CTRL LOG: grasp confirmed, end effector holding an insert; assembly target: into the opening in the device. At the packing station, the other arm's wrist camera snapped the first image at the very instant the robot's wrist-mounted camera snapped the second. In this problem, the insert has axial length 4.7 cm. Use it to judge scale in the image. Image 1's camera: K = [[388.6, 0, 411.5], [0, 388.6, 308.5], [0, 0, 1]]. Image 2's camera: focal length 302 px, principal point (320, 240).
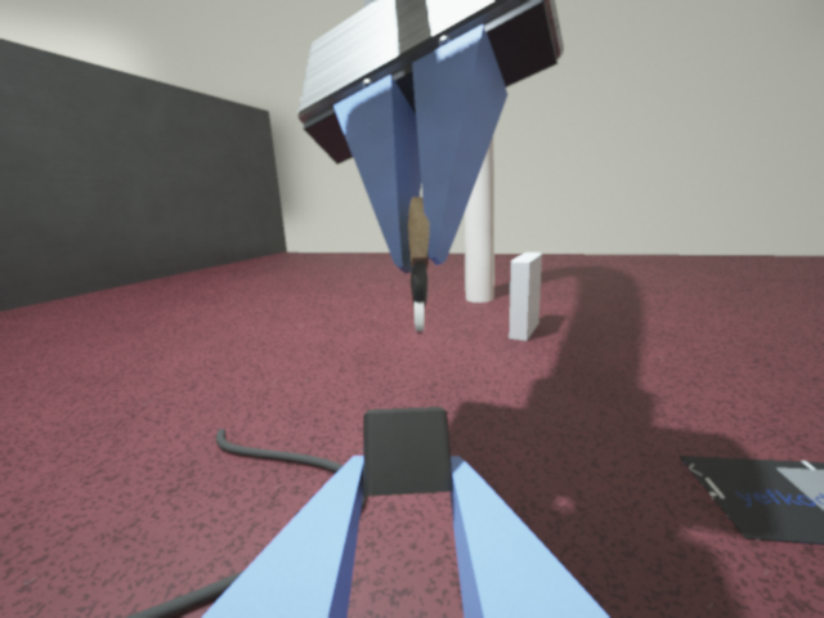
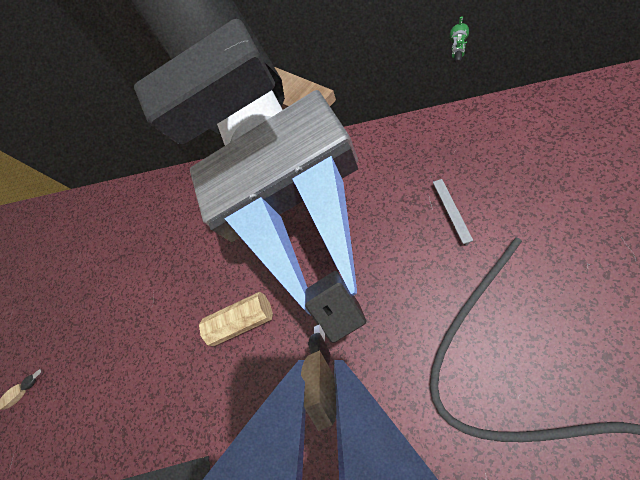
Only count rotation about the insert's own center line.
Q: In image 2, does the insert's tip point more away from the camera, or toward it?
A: Away
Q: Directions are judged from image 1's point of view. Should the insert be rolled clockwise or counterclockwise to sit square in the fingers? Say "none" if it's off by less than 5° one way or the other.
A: Counterclockwise
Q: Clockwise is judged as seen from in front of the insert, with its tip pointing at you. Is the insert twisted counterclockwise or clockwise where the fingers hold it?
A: Clockwise
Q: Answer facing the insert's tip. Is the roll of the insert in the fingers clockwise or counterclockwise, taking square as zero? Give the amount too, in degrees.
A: Clockwise, 26°
